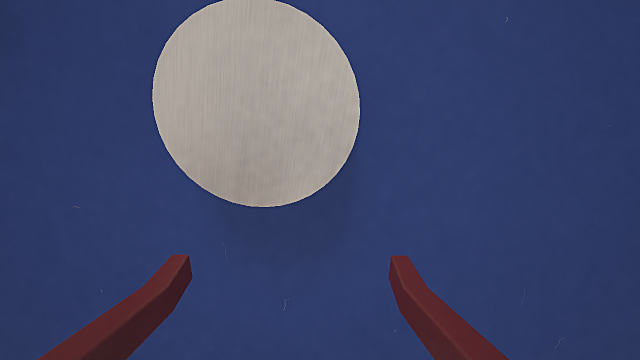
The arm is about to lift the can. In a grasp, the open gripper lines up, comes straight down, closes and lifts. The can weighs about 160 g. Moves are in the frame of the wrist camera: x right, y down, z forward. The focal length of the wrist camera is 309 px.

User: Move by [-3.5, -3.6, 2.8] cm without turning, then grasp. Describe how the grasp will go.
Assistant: A finger hits the can on the way in.

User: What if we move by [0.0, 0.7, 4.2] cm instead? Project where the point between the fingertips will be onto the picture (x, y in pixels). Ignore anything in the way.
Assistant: [297, 259]

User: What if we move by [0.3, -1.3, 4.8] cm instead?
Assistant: [304, 220]

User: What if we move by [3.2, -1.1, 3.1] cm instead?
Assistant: [359, 228]
